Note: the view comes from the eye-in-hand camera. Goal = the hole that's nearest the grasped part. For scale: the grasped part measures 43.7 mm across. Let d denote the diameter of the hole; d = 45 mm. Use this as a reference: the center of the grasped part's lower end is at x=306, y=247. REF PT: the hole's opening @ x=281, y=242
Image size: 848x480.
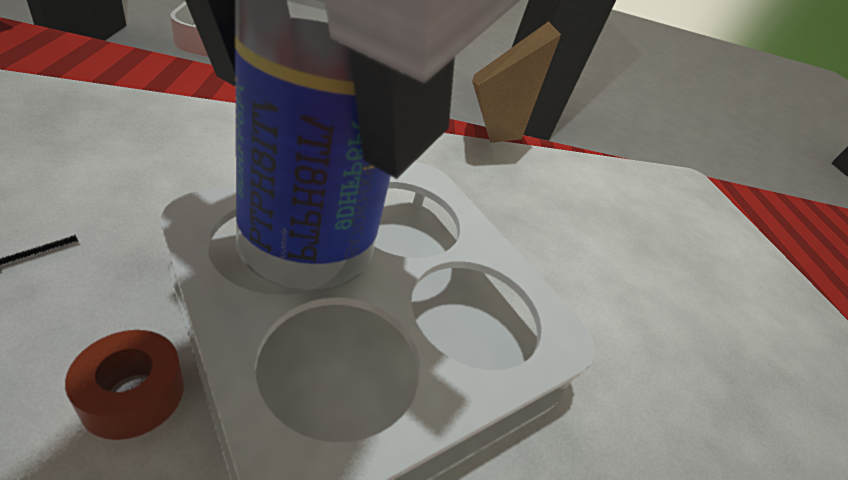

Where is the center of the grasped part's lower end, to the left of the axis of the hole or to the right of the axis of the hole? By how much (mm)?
right, 8.4 mm
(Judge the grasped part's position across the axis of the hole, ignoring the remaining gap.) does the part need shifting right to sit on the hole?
no
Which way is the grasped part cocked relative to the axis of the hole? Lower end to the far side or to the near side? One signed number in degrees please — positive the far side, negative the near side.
-5
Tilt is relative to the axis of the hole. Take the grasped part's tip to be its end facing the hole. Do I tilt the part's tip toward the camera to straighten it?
No.
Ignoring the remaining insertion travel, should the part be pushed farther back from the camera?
Yes.
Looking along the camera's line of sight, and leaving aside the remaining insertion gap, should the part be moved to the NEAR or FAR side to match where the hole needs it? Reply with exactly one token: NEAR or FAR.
FAR
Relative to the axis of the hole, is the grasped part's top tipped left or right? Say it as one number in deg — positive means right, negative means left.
+1
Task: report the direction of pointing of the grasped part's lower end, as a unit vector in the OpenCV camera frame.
[-0.24, 0.77, 0.59]
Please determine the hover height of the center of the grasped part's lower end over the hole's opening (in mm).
1.7 mm
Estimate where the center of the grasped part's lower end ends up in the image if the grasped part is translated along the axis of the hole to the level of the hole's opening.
x=306, y=250
